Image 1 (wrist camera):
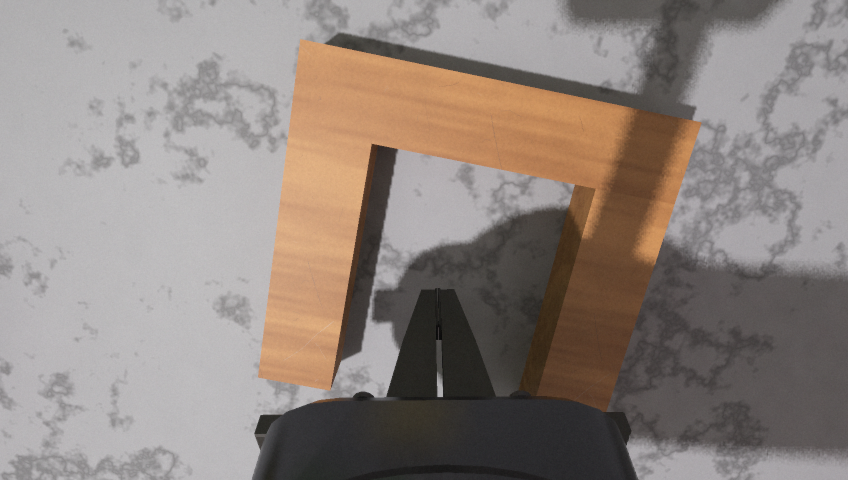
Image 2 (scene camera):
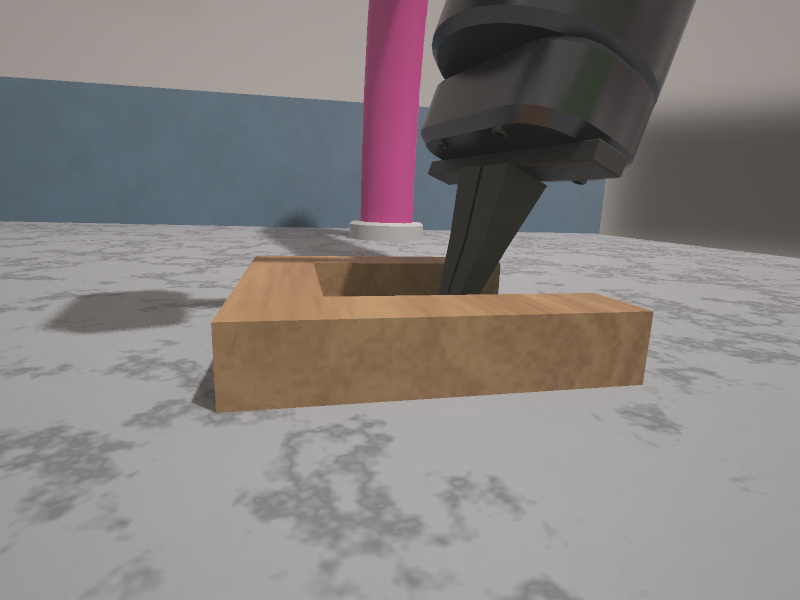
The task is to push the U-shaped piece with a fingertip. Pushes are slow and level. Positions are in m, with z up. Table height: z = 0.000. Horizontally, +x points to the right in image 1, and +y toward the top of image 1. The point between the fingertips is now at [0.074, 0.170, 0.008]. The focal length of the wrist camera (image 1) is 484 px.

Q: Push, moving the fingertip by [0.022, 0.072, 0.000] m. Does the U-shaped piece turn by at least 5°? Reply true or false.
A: false

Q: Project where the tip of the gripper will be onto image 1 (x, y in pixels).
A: [513, 61]
